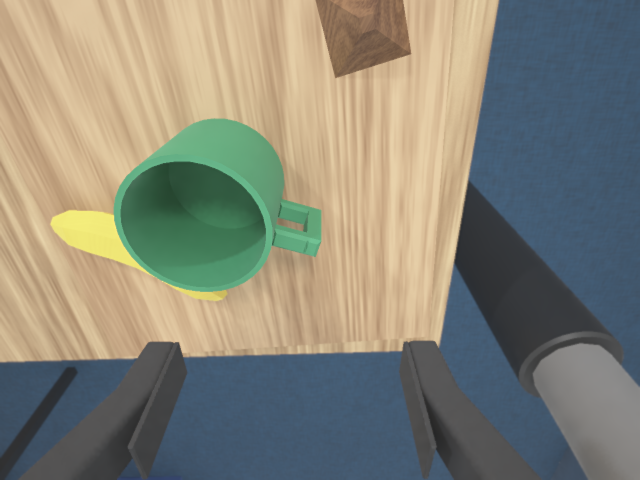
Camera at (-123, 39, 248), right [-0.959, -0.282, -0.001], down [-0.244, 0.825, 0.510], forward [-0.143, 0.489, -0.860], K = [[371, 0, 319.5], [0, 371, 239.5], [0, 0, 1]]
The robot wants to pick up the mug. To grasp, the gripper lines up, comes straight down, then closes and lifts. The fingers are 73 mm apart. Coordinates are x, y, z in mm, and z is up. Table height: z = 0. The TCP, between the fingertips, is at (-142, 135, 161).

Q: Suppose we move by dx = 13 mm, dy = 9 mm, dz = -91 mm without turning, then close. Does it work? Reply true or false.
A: true

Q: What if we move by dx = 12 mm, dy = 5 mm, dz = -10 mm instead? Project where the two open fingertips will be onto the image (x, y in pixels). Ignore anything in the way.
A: (156, 336) and (358, 336)
